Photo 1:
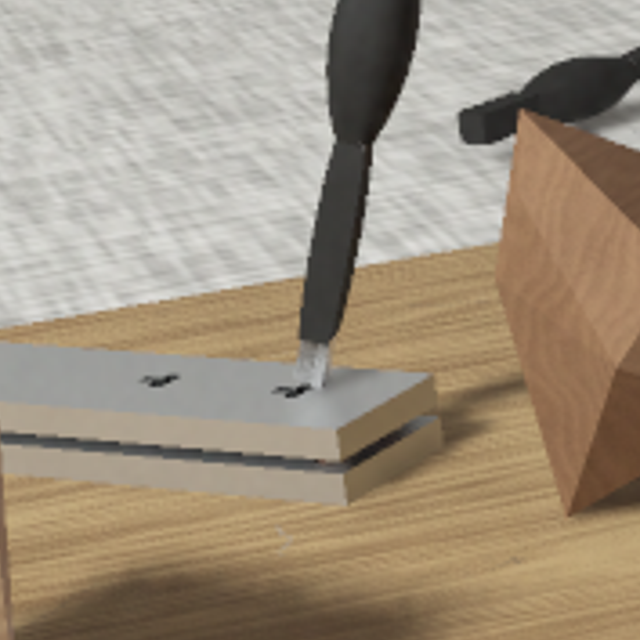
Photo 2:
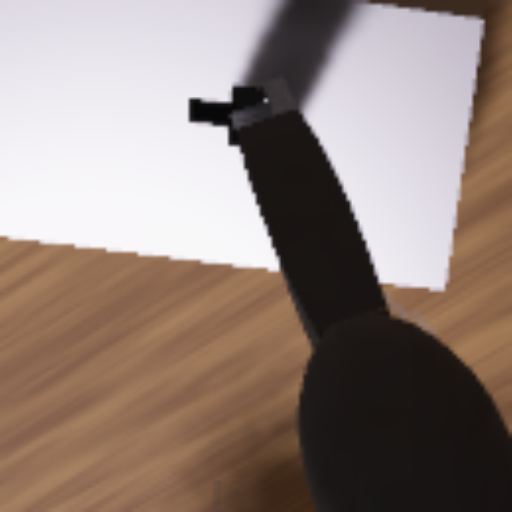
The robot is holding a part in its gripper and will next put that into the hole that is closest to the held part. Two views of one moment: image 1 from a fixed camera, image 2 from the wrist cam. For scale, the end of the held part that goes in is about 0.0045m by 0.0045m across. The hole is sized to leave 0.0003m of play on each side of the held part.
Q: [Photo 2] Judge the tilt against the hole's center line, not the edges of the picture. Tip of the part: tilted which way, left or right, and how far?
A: 13° to the left
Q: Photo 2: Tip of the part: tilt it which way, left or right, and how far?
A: 13° to the right
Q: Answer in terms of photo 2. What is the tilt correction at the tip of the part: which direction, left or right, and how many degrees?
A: Right, 13°
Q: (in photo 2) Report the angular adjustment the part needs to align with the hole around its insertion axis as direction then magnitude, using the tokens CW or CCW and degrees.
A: CW 21
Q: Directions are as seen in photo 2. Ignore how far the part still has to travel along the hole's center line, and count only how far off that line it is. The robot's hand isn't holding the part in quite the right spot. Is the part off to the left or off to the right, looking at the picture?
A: It's off to the right.
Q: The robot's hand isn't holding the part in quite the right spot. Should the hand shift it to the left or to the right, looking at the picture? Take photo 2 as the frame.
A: It should shift it to the left.
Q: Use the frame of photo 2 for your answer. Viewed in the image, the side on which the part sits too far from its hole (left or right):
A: Right
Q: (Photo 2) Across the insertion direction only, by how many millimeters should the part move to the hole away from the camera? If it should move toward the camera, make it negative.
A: +1.6 mm
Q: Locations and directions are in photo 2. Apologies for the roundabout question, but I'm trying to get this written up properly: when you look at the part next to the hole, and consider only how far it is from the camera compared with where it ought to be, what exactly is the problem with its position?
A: It's too close to the camera
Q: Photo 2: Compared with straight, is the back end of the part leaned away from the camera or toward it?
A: Toward the camera
